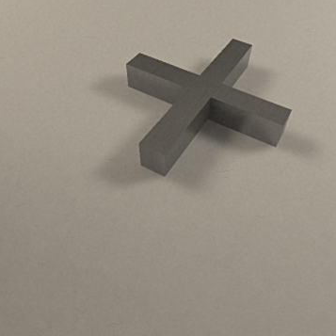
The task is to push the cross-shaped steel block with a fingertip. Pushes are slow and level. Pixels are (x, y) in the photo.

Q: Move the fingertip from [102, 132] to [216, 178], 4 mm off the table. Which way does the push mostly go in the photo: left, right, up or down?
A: right

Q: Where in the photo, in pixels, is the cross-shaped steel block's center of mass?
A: [203, 97]

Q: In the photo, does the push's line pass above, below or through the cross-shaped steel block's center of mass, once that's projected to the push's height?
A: Below it

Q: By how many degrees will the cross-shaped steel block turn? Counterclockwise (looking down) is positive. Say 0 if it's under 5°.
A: 38
